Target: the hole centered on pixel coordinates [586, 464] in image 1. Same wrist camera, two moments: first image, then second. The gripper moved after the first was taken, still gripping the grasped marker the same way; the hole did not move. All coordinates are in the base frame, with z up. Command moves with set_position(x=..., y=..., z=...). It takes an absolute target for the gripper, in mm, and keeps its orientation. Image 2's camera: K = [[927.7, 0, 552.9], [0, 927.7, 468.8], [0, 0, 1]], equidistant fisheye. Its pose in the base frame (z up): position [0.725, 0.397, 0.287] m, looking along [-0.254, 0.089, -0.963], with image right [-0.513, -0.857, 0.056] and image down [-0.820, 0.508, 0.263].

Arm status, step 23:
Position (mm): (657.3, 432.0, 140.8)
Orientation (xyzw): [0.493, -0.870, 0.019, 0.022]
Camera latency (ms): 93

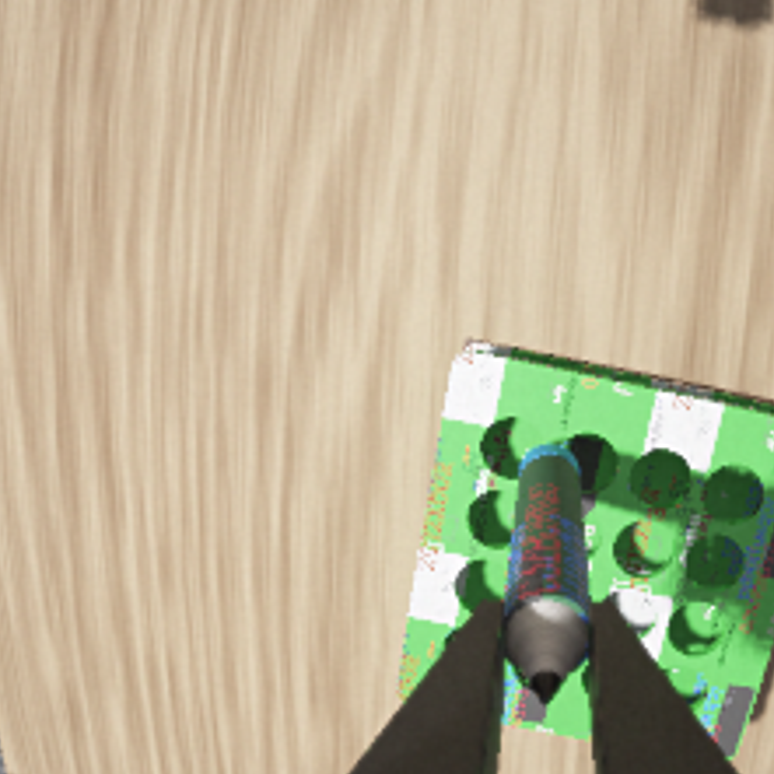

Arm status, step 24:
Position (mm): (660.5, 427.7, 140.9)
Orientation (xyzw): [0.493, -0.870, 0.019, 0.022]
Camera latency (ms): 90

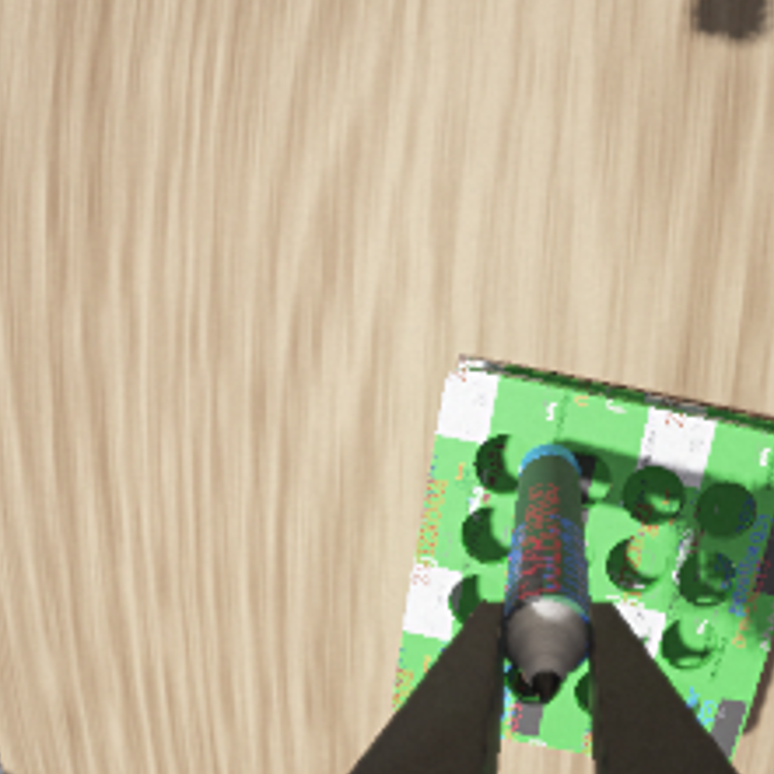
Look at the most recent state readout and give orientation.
[0.493, -0.870, 0.019, 0.022]
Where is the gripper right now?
(660.5, 427.7, 140.9)
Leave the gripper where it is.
set_position(x=660.5, y=427.7, z=140.9)
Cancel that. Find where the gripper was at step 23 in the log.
(657.3, 432.0, 140.8)
